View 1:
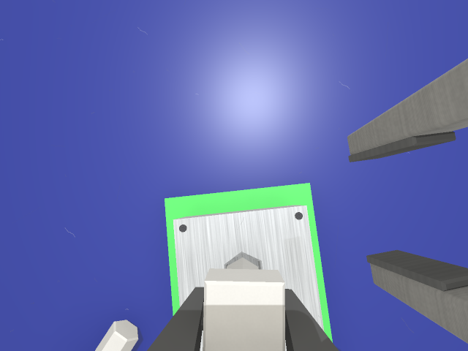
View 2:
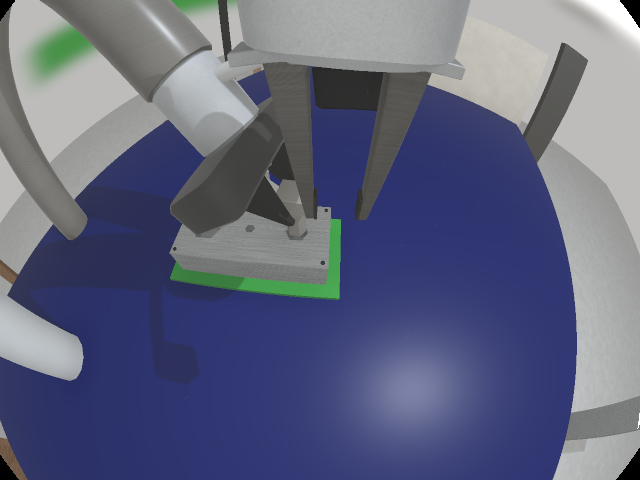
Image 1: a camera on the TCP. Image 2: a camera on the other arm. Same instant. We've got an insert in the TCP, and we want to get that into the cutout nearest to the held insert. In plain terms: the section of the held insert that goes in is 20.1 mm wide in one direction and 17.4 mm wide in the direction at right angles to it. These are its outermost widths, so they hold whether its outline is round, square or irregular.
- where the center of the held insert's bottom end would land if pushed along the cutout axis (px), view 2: (296, 230)
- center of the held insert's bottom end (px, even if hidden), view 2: (296, 229)
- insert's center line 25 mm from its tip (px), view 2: (295, 213)

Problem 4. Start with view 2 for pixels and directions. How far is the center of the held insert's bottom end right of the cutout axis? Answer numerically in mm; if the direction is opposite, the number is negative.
0.2

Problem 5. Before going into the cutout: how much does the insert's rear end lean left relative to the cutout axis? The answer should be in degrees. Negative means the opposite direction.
1

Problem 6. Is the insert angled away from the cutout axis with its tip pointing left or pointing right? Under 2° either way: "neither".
neither
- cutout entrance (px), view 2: (296, 231)
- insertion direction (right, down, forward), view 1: [0.01, 0.11, 0.99]
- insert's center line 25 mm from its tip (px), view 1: (242, 291)
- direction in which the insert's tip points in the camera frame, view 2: [-0.01, 0.59, 0.81]
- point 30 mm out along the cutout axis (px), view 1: (245, 292)
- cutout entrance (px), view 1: (243, 274)

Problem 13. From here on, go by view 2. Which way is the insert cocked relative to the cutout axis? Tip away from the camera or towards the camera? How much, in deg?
1° towards
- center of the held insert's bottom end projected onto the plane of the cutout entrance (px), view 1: (242, 274)
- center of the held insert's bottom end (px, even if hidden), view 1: (242, 275)

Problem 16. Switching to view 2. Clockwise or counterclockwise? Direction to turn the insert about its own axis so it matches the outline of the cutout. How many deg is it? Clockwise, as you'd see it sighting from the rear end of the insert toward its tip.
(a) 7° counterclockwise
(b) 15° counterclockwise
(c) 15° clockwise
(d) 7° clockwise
a

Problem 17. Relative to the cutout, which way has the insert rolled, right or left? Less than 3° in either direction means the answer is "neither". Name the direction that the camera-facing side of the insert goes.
left

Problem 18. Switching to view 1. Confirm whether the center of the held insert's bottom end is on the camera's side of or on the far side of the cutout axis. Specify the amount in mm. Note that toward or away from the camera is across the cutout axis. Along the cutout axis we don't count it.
0.0 mm
